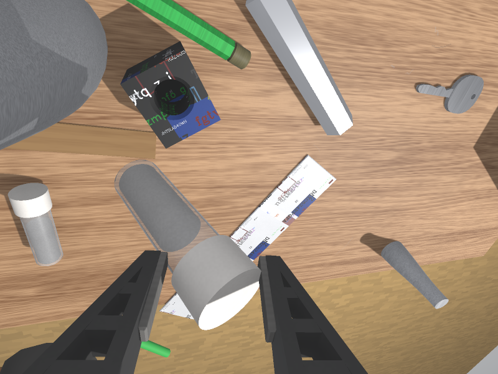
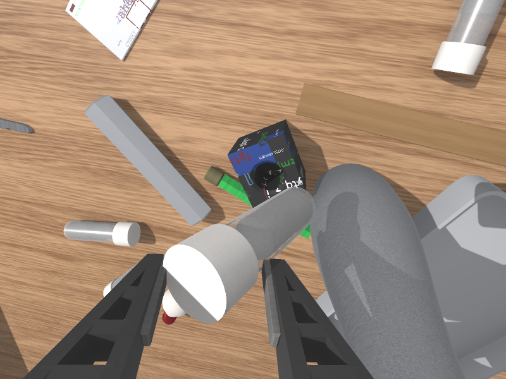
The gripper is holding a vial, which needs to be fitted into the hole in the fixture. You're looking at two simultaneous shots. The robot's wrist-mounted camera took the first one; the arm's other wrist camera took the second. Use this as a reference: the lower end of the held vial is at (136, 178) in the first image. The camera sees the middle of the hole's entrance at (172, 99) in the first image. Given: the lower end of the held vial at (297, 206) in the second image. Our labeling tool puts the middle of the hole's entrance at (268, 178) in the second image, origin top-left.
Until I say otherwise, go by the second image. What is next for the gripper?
Swing the vial's tail end 25° to the right and 6° away from the viewer, pivoting on its tip. Move the vial 14.2 mm to the left and 12.7 mm away from the viewer. Then push it straight in.

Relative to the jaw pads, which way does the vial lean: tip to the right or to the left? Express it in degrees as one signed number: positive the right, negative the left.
+37
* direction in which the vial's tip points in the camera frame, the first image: [-0.63, -0.53, 0.56]
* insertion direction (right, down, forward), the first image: [-0.26, -0.54, 0.80]
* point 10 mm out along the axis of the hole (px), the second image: (266, 186)
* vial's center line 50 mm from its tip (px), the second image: (203, 275)
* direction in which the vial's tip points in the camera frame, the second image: [0.54, -0.26, 0.80]
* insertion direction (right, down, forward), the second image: [0.14, -0.45, 0.88]
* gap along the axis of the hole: 48.3 mm
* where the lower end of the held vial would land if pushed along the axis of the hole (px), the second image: (298, 159)
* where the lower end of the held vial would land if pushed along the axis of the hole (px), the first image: (143, 125)
